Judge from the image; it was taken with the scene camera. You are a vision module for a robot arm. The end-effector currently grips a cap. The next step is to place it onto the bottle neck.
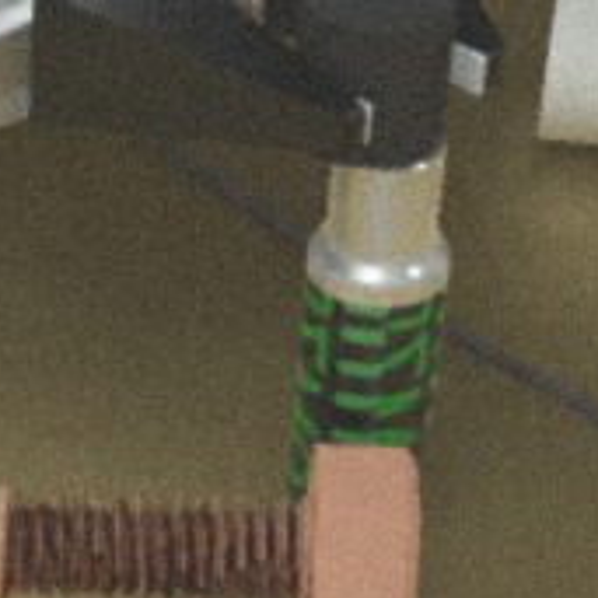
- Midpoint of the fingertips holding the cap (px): (425, 101)

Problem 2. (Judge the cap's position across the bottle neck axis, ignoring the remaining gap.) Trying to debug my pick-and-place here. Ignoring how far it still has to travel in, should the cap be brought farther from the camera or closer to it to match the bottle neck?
Farther
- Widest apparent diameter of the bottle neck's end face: 110 px
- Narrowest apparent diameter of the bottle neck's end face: 56 px
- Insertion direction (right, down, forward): [0.03, 0.75, 0.66]

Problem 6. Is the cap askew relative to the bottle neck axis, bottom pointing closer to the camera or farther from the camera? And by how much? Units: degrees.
Farther, 2.4°
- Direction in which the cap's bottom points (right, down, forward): [0.04, 0.72, 0.69]
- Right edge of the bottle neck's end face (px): (445, 144)
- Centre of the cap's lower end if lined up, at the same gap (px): (393, 108)
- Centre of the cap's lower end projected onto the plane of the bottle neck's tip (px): (363, 159)
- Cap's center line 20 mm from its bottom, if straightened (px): (377, 9)
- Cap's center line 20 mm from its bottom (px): (377, 12)
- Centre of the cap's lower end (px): (366, 127)
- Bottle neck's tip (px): (390, 141)
